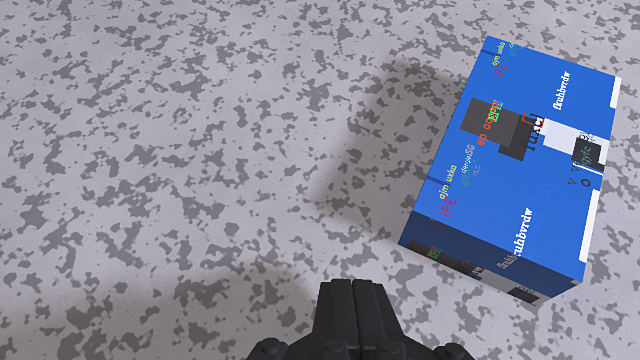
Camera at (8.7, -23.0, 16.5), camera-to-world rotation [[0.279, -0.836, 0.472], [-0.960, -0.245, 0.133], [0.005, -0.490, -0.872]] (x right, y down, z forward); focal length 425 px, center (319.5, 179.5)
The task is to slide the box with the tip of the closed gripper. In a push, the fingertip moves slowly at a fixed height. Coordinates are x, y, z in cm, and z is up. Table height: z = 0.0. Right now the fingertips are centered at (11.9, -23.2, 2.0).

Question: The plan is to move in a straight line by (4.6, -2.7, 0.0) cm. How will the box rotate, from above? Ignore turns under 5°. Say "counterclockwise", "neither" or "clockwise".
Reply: neither
